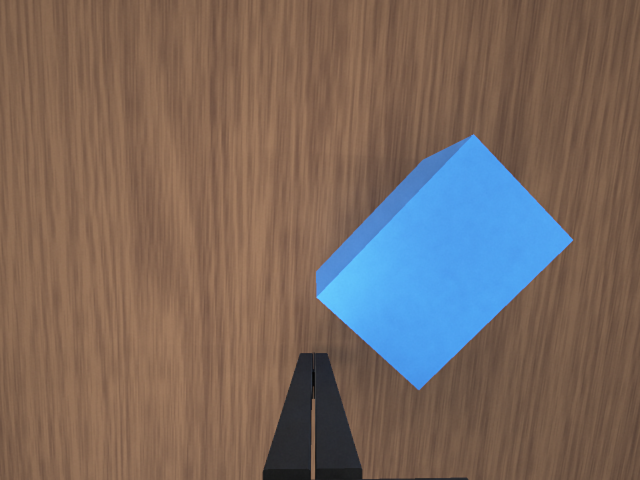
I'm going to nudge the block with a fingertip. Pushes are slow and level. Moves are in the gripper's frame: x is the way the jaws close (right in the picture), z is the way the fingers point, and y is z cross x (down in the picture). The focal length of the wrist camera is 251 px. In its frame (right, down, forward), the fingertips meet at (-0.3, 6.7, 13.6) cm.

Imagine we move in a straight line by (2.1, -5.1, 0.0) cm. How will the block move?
It slides, and turns clockwise by about 15° (seen from above).
